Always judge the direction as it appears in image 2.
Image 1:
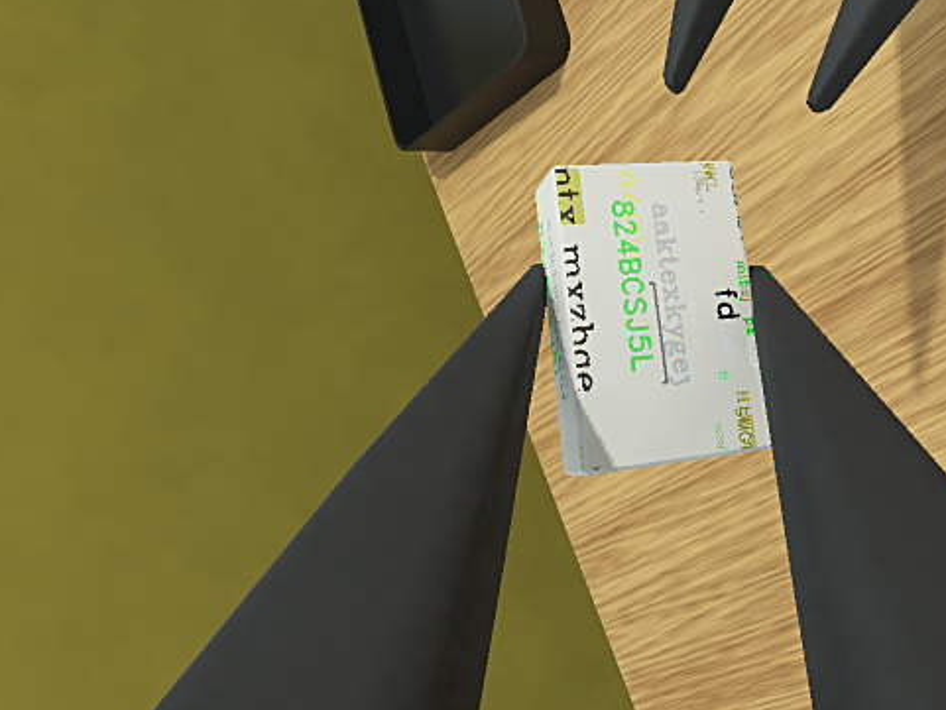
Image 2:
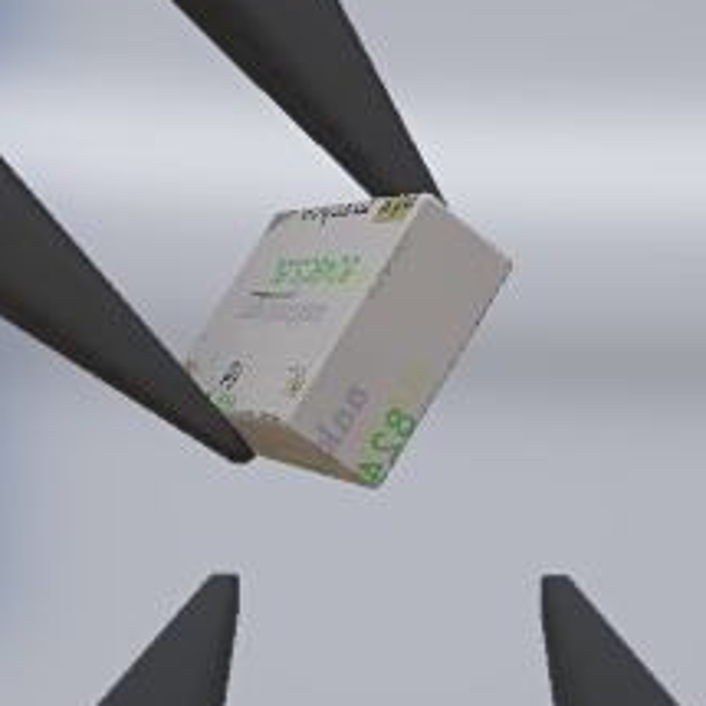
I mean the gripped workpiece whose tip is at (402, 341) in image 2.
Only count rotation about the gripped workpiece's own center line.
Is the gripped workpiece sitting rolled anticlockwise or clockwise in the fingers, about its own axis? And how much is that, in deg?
Anticlockwise, 18°

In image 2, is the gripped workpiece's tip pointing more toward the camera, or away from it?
Toward

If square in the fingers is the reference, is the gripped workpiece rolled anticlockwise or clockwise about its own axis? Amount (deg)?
Anticlockwise, 18°
